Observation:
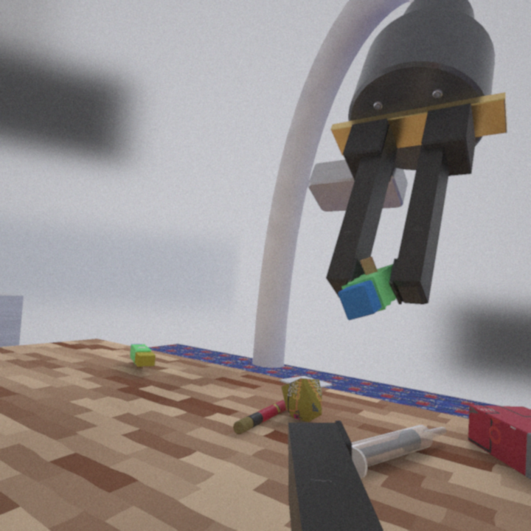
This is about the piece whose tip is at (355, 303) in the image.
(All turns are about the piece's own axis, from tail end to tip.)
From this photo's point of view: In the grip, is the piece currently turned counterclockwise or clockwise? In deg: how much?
Counterclockwise, 19°

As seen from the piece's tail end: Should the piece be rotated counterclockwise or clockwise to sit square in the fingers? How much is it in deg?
Counterclockwise, 19°

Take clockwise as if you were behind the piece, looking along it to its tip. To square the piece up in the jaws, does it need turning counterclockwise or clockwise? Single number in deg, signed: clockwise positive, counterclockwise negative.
-19

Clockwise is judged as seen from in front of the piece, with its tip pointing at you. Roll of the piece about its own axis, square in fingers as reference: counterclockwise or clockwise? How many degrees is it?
Counterclockwise, 19°
